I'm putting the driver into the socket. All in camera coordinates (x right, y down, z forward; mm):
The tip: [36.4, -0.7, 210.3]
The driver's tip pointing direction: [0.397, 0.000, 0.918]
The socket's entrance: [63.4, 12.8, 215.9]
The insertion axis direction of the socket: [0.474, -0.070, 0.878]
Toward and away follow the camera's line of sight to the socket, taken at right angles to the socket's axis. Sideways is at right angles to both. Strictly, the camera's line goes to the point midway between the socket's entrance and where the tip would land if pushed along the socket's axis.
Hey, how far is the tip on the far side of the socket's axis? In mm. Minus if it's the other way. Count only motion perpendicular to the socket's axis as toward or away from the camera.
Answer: 14.8
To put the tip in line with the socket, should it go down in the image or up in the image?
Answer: Down
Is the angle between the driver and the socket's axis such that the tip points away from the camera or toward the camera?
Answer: Away
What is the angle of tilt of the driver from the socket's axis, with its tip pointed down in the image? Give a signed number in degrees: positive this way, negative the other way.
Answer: 2
